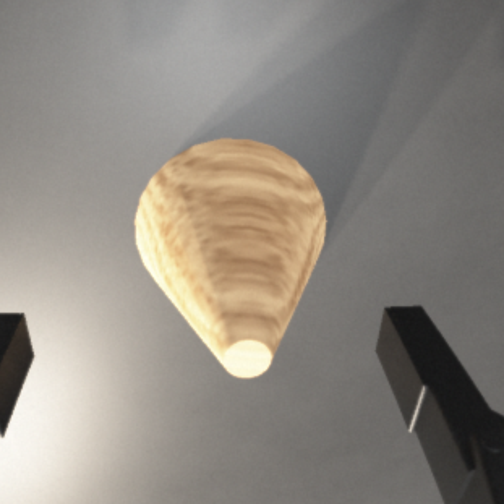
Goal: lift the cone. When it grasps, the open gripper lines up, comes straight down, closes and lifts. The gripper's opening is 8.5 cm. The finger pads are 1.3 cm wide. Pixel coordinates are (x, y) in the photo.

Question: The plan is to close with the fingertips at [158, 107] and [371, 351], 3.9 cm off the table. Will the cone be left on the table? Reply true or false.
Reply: true
